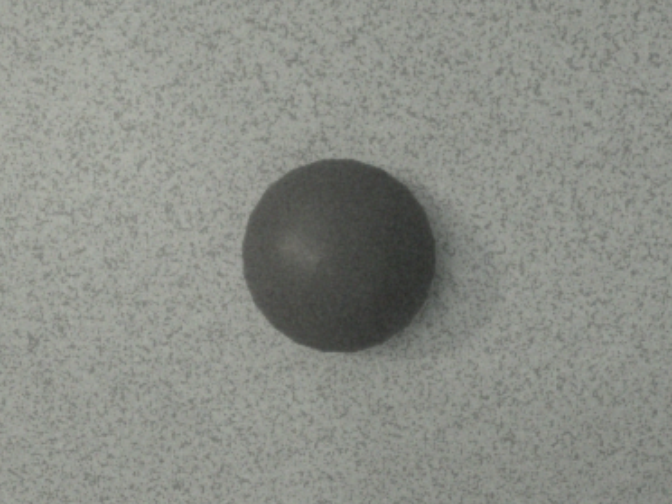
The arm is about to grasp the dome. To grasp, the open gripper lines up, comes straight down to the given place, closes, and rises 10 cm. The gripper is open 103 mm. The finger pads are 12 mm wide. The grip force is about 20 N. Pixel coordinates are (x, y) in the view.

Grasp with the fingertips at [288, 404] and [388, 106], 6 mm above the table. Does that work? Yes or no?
Yes
